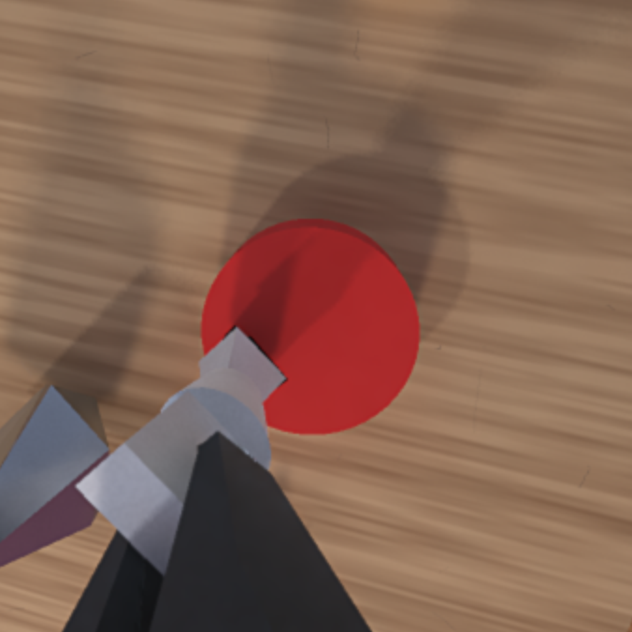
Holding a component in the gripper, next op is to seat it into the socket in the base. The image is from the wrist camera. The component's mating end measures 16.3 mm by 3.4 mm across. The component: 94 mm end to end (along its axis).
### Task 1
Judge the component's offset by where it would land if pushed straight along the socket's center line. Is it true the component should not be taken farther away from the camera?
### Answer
No
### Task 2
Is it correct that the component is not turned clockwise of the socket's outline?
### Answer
Yes
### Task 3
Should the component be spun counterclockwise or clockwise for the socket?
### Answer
Clockwise
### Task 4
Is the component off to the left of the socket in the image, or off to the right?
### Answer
It's off to the left.
